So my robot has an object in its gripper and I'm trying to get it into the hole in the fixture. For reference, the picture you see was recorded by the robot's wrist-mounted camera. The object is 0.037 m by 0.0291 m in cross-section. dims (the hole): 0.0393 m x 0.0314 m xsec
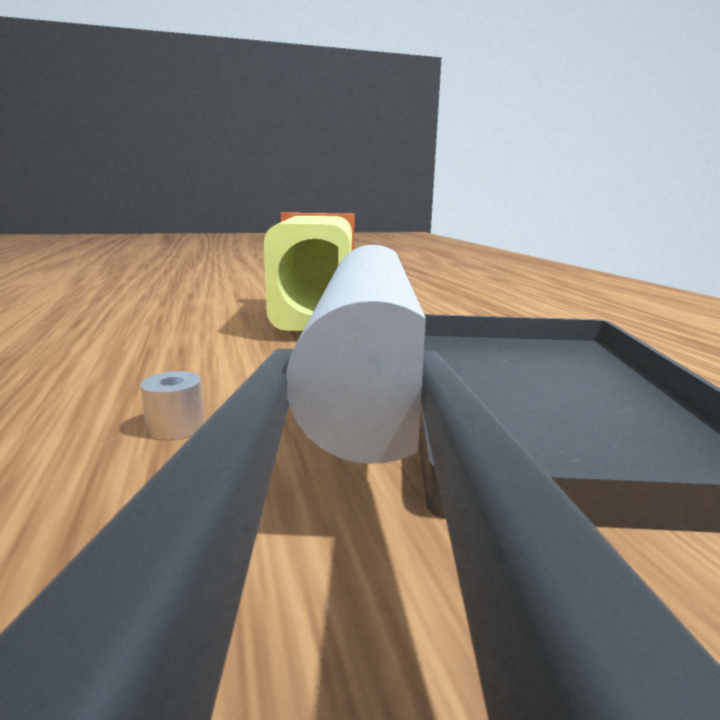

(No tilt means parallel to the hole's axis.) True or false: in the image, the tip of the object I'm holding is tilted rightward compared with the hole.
True
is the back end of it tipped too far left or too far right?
left
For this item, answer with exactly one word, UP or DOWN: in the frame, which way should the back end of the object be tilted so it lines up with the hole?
DOWN
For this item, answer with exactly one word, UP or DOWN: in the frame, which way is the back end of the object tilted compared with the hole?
UP
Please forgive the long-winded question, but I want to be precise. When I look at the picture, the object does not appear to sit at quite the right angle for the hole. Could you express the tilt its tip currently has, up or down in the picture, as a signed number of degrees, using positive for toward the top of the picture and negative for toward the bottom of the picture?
-2°
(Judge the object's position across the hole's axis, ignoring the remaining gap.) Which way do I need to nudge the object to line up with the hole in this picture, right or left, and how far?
Left, 28.7 mm
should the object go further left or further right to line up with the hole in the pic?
further left
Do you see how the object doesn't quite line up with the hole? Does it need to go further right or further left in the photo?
It needs to go further left.
